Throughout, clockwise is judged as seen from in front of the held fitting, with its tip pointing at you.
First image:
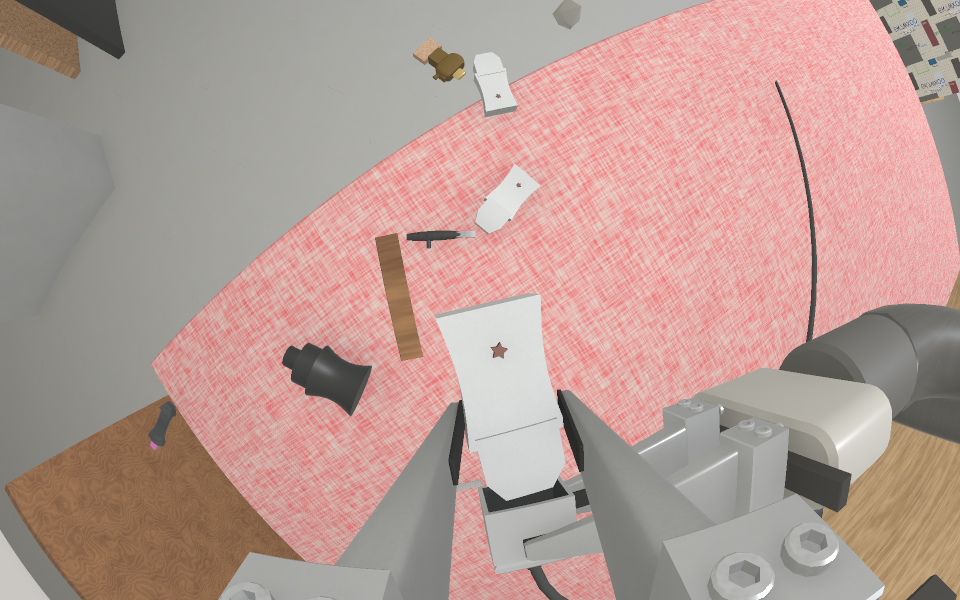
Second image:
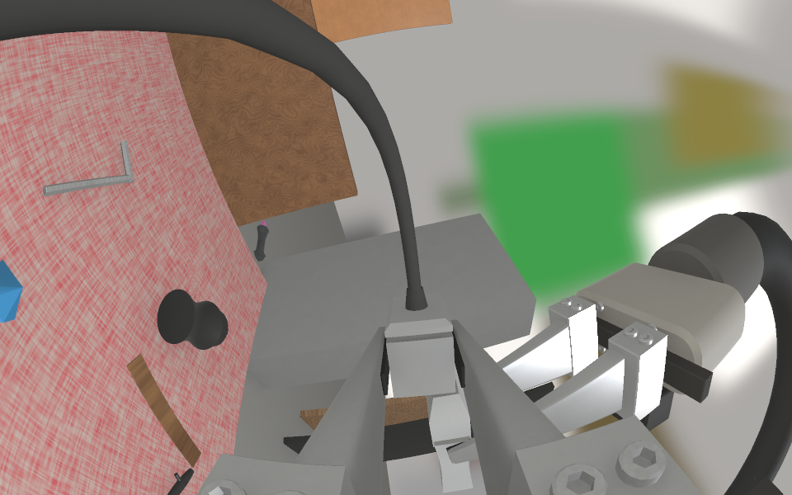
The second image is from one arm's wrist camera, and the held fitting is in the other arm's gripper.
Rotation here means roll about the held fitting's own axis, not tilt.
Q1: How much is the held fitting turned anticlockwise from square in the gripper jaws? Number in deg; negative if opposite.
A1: -9.5
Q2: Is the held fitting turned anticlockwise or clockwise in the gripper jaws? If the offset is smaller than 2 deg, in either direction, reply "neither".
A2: clockwise
